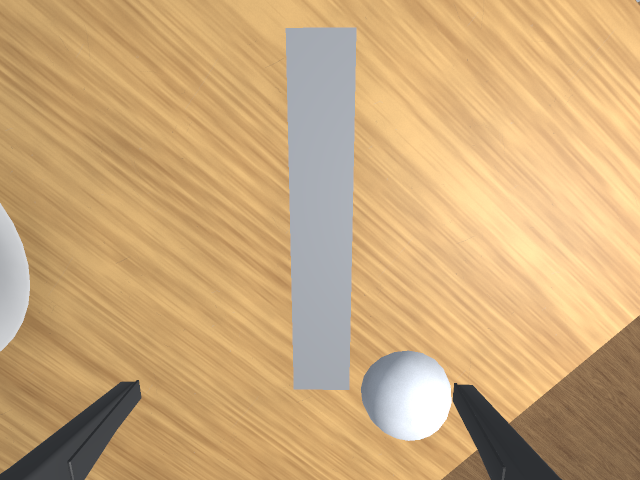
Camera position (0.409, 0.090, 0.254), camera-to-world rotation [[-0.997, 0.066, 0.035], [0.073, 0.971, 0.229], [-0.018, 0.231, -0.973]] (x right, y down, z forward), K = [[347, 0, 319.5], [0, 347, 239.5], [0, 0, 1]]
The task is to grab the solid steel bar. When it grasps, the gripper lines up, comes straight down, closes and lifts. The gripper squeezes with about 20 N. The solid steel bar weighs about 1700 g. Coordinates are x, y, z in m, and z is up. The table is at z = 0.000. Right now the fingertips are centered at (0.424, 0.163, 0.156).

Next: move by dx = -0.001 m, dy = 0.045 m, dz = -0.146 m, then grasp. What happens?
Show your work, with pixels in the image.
Open fingertips: (252, 316) and (385, 317)
Their height above the table: 0.010 m
Way in: clear.
The fingers overlap it by 0.010 m from their tips.
Width at the pads: 0.042 m
Once gripped, the pads press on it head-on.
Weight: about 1700 g
Center of mass: (321, 227), 0.070 m horizontally from the middle of where it's gripped
That's more twist than the pads can resist.
Answer: It swings in the fingers, since they grip too far from its center of mass.

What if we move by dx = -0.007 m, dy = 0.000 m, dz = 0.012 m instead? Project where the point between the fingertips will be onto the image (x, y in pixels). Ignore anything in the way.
(316, 416)

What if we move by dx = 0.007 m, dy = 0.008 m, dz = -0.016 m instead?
(282, 382)

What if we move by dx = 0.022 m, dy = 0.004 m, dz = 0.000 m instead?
(231, 403)

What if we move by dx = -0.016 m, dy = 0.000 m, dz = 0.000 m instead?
(343, 387)

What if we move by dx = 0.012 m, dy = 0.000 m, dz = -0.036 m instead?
(274, 337)

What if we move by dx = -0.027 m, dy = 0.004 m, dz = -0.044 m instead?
(365, 331)

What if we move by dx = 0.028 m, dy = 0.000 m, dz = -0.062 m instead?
(250, 312)

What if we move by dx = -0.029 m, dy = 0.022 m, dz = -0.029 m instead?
(374, 387)
